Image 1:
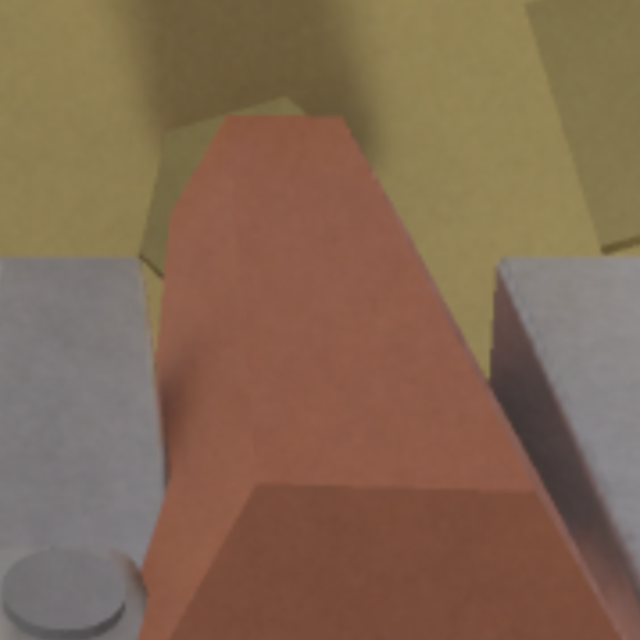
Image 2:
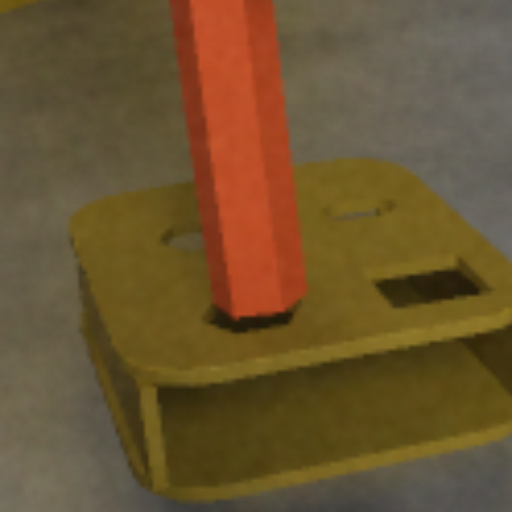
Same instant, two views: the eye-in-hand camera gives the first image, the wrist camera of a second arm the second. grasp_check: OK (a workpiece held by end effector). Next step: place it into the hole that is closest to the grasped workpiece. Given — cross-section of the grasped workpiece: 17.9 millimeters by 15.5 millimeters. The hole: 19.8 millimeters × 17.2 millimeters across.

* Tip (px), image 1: [284, 217]
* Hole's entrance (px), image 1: [258, 220]
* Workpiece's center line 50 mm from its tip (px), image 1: [316, 362]
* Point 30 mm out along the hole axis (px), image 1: [298, 304]
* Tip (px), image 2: [260, 298]
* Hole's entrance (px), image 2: [251, 311]
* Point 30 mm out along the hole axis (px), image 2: [240, 158]
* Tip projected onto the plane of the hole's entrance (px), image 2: [261, 309]
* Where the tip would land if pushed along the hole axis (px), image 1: [282, 212]

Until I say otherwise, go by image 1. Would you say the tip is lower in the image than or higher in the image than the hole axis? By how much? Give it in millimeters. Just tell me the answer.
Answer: Higher, 0.7 mm

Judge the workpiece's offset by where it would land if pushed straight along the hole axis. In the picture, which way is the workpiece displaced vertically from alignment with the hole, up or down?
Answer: Up

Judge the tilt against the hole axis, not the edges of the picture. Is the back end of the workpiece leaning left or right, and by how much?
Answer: Left, 3.7°

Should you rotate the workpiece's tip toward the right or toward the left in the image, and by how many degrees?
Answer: Toward the left, 3.7°

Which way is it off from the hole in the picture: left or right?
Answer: Right

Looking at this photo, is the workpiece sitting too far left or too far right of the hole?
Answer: It's sitting too far right.

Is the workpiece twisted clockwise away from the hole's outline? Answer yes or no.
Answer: Yes

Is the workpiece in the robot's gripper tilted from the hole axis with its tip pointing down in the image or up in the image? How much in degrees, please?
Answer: Down, 1.1 degrees

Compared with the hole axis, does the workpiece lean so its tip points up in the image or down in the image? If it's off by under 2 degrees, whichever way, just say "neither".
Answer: neither

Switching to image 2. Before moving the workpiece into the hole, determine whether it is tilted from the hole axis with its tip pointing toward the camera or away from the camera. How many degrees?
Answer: Toward, 1.3 degrees
